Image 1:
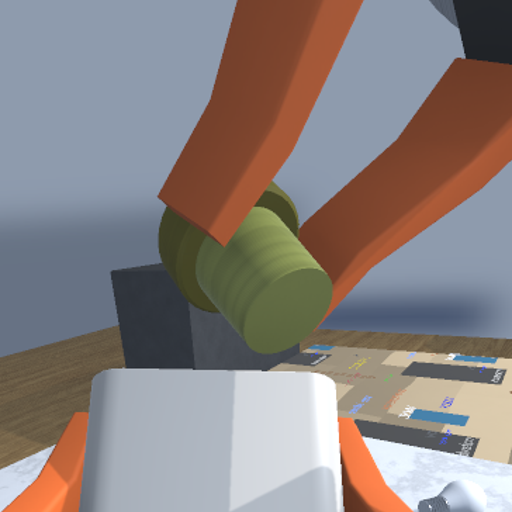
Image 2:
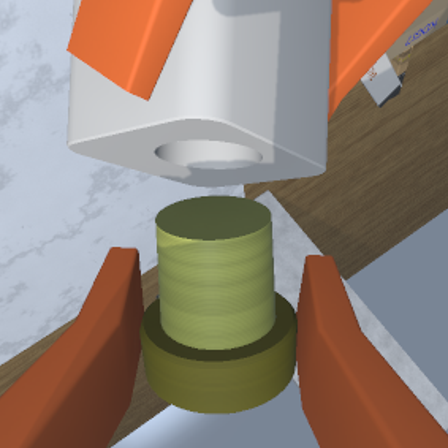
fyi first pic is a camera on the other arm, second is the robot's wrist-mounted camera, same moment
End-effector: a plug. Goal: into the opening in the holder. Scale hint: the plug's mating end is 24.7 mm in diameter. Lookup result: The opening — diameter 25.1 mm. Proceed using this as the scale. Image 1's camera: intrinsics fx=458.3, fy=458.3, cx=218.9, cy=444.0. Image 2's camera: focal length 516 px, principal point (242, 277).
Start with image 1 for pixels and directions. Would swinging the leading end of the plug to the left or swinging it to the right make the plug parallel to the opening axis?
left
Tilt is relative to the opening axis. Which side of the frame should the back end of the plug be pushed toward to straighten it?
Right
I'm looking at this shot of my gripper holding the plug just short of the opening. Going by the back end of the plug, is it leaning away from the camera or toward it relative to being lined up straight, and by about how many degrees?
Away from the camera, 14°
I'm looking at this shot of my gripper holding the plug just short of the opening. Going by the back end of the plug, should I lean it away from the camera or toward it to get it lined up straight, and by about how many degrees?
Toward the camera, 14°
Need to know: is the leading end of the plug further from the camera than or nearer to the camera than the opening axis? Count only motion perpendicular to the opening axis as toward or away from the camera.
nearer
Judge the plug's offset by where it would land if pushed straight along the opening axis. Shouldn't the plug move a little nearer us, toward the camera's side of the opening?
No
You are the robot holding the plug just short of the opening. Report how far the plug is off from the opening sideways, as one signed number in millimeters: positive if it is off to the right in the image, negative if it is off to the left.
+14.5 mm
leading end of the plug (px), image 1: (289, 314)
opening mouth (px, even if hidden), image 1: (227, 403)
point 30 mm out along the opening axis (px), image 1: (228, 296)
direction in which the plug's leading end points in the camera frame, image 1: [0.44, 0.75, -0.50]
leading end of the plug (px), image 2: (213, 215)
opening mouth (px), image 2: (209, 156)
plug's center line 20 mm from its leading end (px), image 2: (217, 302)
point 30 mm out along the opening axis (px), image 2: (204, 284)
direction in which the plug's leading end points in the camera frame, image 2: [-0.02, -0.87, -0.49]
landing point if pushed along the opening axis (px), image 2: (216, 132)
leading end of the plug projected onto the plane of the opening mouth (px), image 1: (291, 381)
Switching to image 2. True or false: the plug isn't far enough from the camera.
True
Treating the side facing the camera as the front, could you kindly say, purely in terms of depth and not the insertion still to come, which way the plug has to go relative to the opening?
Toward the back
